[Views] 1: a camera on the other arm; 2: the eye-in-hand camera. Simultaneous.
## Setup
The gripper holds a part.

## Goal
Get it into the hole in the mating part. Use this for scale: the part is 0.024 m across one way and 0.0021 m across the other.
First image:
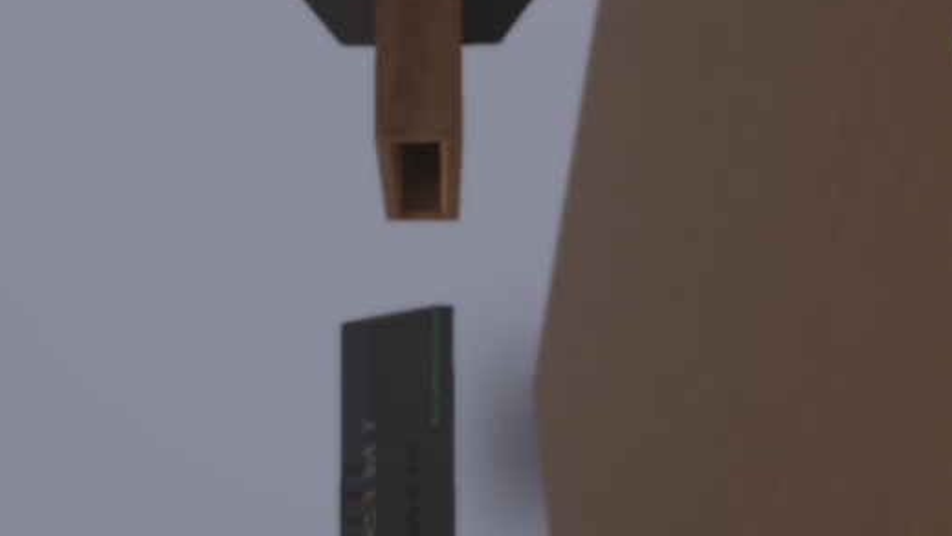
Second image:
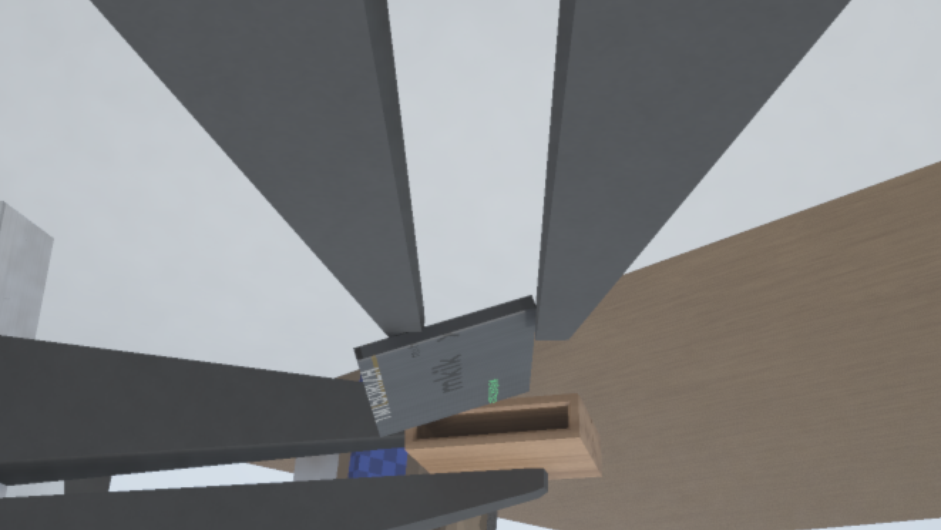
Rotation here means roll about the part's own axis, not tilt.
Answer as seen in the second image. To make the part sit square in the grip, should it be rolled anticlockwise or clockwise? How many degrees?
clockwise, 18 degrees

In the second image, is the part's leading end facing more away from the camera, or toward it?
away
